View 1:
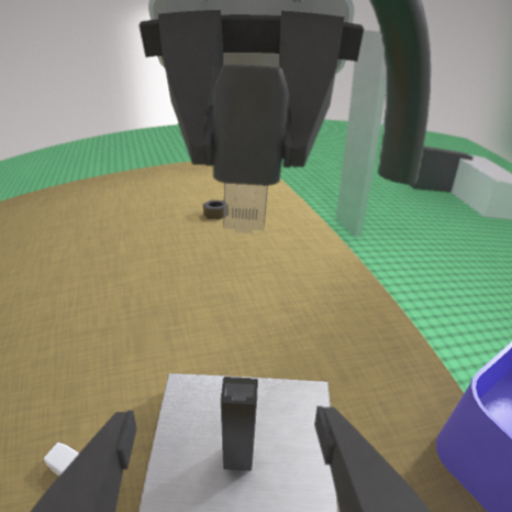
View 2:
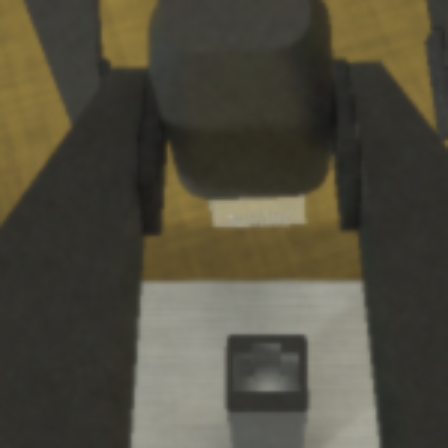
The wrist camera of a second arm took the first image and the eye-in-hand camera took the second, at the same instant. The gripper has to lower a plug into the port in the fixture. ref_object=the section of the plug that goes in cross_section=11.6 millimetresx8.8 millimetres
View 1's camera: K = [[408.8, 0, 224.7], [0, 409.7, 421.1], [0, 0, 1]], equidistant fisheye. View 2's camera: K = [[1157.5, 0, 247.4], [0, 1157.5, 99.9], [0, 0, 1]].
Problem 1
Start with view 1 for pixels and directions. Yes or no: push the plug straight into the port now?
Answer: No. Tilt the plug's upper end 2 deg to the left, pivoting on its tip. Shift the plug 0.1 cm to the left and 0.2 cm away from the viewer. Then guide it straight in.
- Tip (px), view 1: (243,225)
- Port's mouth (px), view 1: (239,390)
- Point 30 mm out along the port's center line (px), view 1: (240,335)
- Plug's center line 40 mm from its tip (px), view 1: (251,90)
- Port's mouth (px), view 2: (266,372)
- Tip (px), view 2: (259,202)
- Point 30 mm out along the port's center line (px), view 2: (266,323)
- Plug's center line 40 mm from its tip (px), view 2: (239,42)
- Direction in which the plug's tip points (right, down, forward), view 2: [0.06, 0.47, 0.88]
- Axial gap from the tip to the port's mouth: 7.5 cm
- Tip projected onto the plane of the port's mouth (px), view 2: (262,362)
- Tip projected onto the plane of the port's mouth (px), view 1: (241,393)

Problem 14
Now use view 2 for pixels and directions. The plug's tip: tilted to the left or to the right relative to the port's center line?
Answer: Right

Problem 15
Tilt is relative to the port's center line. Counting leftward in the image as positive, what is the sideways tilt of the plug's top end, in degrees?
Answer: 2°
